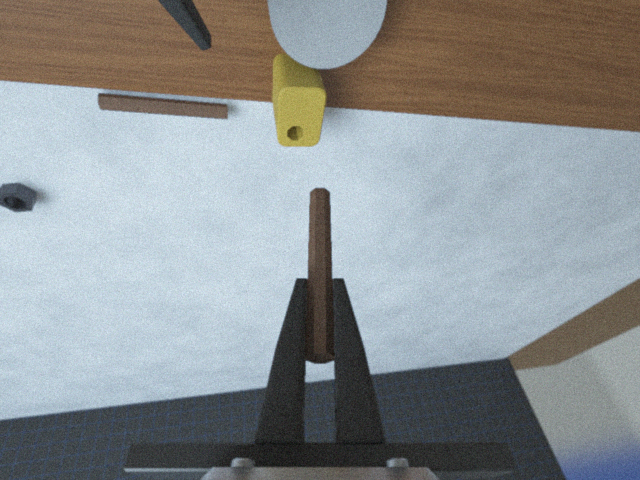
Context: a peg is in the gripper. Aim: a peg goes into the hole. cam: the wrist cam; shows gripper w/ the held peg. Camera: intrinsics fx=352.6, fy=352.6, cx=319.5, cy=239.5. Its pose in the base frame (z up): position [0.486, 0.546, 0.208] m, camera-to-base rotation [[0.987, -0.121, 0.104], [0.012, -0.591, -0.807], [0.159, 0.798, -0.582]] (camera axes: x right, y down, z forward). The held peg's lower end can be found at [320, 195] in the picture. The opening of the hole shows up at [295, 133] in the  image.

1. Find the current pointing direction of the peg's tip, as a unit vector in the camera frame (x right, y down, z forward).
[0.00, -0.77, 0.63]
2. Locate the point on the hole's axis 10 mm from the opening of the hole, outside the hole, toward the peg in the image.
[297, 144]
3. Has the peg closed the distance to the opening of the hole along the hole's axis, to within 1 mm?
No
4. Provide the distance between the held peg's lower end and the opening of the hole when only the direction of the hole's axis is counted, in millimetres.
67.4
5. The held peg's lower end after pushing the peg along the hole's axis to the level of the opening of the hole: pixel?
[300, 105]
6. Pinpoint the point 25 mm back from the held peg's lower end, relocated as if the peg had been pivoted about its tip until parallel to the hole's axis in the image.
[330, 241]
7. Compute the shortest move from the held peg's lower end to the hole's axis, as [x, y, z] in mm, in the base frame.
[-3.3, -17.9, 0.0]
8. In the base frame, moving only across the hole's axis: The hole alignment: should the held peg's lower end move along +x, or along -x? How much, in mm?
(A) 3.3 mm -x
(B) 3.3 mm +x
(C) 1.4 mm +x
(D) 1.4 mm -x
A
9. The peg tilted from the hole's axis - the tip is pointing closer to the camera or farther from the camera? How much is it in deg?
4 degrees farther
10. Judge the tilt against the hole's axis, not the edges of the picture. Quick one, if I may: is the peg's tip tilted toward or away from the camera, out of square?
Away
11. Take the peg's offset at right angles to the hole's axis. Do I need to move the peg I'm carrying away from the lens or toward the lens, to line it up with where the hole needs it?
I need to move it away from the lens.
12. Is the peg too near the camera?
Yes
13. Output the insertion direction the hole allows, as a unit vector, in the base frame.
[0.00, 0.00, -1.00]
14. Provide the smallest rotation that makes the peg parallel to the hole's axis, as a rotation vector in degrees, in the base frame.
[3, 9, 0]
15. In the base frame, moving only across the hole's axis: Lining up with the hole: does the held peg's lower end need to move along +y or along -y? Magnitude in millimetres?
17.9 mm -y
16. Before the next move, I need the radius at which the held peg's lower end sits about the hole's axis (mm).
18.2
